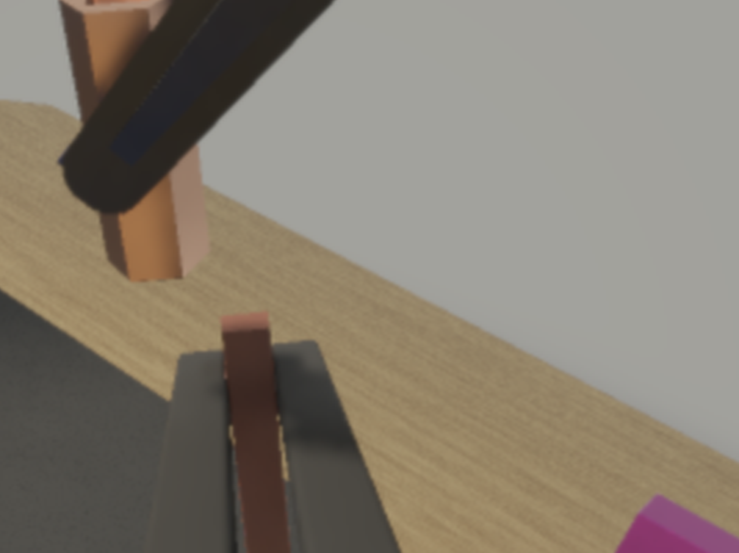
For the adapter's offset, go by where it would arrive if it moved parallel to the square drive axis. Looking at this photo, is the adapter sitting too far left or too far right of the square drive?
It's sitting too far left.

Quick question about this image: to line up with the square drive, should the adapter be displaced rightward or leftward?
It should be displaced rightward.

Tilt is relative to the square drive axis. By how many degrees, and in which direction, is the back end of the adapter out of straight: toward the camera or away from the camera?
16°, toward the camera
